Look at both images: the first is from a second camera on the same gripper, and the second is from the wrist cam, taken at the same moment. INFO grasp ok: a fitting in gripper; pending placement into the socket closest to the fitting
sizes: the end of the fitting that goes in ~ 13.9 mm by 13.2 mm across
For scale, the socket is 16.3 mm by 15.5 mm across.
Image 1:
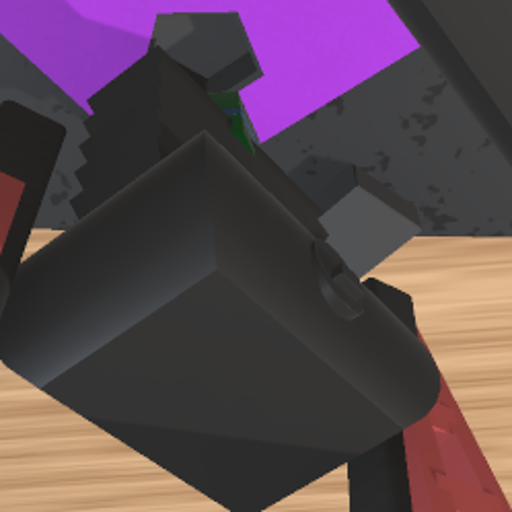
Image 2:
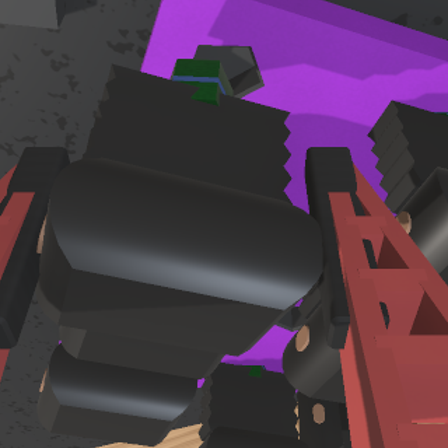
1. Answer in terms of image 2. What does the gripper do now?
Swing the fitting's tail end 6° towards the camera, pivoting on its tip. Move the fitting 5.1 mm right and 4.2 mm away from the camera. Then slide it straight in.
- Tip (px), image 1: (209, 127)
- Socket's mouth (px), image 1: (201, 59)
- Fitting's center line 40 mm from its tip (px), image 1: (227, 340)
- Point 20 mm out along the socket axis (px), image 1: (192, 143)
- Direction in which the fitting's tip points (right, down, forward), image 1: [-0.13, -0.52, 0.85]
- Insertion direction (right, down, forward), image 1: [-0.03, -0.58, 0.82]
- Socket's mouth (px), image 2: (224, 74)
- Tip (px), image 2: (199, 79)
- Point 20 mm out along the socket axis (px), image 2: (221, 137)
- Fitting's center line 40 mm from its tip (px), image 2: (173, 262)
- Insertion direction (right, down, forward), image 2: [0.01, -0.63, 0.78]
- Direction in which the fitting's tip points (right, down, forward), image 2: [0.05, -0.71, 0.71]
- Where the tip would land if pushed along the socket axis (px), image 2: (202, 57)
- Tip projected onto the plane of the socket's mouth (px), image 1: (212, 96)

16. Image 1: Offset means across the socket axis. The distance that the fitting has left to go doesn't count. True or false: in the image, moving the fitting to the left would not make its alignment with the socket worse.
True

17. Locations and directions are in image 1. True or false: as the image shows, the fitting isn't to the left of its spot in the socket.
True

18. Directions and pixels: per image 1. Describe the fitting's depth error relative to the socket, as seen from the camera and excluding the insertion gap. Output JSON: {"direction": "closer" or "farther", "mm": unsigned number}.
{"direction": "farther", "mm": 6.3}
